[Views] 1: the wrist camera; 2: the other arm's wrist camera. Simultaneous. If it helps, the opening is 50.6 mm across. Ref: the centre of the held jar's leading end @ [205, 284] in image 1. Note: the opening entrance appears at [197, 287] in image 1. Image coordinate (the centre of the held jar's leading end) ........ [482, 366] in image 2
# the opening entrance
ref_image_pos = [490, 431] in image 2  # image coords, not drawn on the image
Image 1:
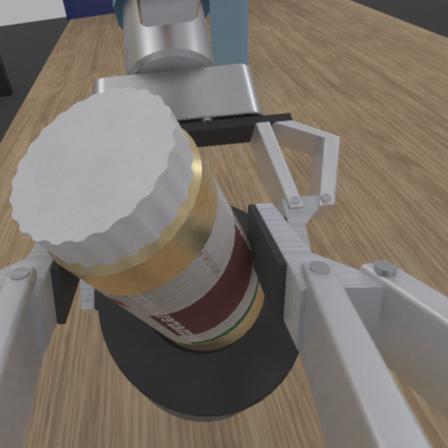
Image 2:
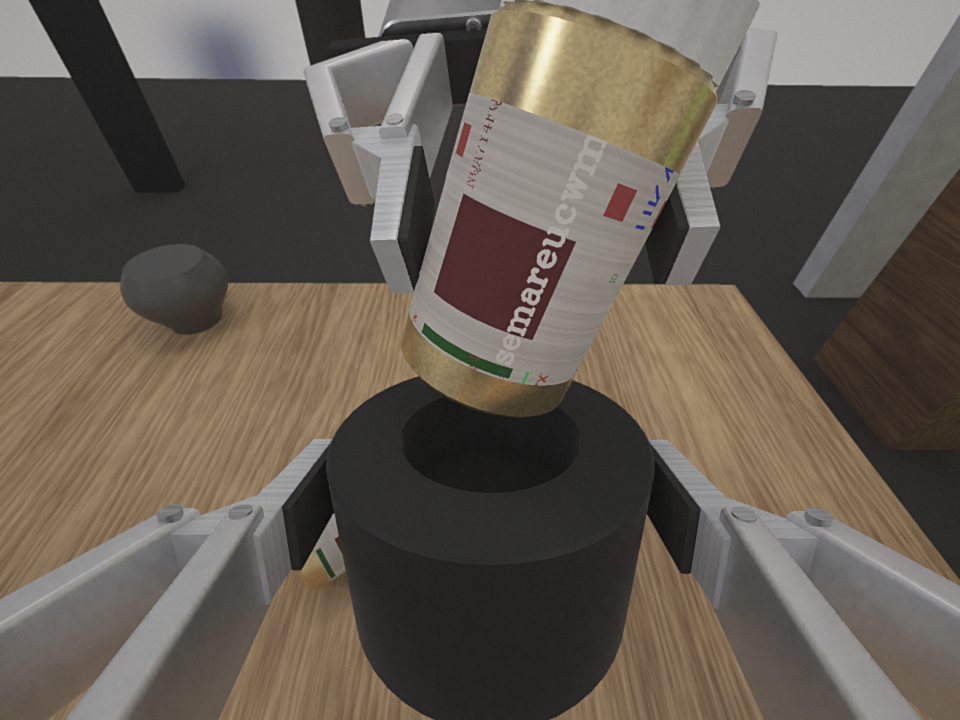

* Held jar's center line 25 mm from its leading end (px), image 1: [182, 259]
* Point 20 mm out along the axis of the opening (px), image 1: [198, 272]
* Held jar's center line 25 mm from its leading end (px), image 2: [514, 284]
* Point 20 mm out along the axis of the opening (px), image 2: [490, 368]
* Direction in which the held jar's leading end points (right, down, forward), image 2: [-0.32, 0.83, 0.46]
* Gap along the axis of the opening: 18 mm
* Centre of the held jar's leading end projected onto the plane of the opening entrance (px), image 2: [482, 423]
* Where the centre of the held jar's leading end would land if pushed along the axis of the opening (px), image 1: [204, 297]
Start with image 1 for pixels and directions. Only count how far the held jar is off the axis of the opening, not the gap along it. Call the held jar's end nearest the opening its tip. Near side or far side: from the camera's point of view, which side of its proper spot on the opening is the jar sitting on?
Near side
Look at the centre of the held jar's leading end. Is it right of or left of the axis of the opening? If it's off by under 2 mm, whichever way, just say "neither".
Right
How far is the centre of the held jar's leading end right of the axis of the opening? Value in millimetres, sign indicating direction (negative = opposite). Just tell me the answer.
3
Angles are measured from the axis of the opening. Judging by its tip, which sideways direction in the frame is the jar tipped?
Right
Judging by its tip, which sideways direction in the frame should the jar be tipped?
Left
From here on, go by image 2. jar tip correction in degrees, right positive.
19
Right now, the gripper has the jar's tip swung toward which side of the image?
Left
